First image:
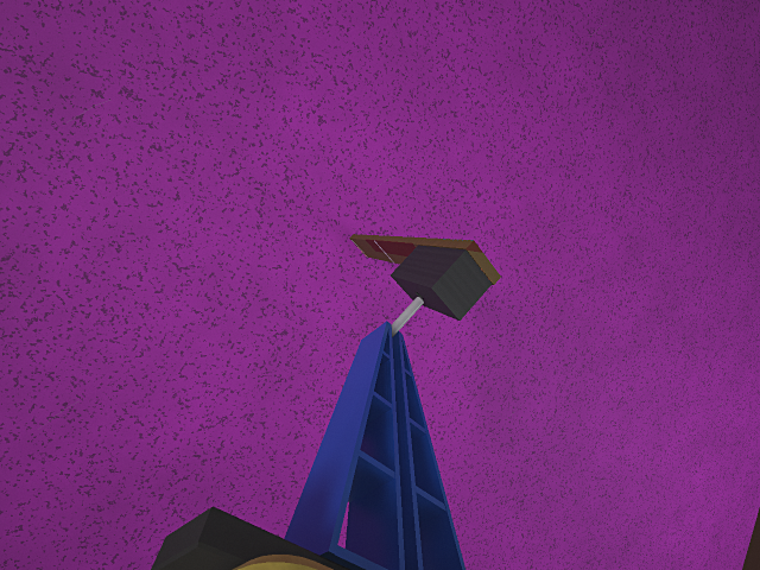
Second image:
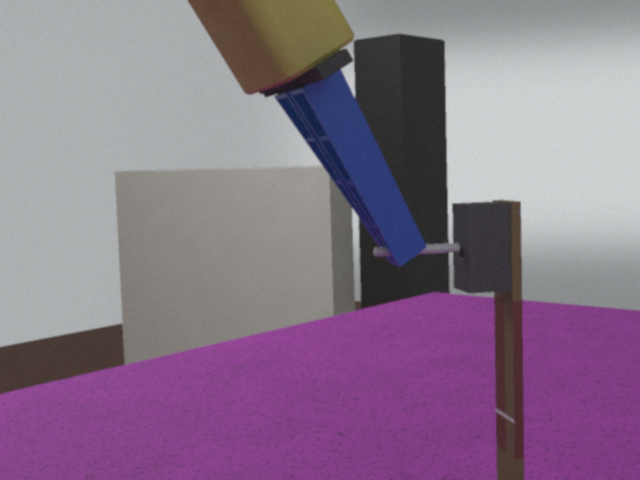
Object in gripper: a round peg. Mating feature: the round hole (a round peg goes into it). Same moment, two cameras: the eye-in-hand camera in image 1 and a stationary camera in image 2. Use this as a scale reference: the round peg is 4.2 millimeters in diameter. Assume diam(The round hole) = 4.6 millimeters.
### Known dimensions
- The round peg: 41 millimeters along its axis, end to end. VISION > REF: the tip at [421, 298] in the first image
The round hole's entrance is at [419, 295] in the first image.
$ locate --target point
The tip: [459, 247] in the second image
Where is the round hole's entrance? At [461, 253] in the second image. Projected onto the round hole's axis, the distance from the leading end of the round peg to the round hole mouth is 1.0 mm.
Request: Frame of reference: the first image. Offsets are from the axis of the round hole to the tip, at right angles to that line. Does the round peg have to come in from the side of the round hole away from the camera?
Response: No
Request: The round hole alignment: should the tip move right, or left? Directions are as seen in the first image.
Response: left
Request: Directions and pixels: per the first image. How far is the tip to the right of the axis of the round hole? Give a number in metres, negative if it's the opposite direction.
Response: 0.0016
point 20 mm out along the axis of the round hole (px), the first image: [390, 327]
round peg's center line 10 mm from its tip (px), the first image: [406, 315]
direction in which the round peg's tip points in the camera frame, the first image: [0.68, -0.72, 0.16]
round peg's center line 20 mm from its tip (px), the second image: [418, 249]
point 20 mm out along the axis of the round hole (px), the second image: [420, 255]
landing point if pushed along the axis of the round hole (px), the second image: [461, 247]
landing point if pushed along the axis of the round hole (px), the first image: [422, 297]
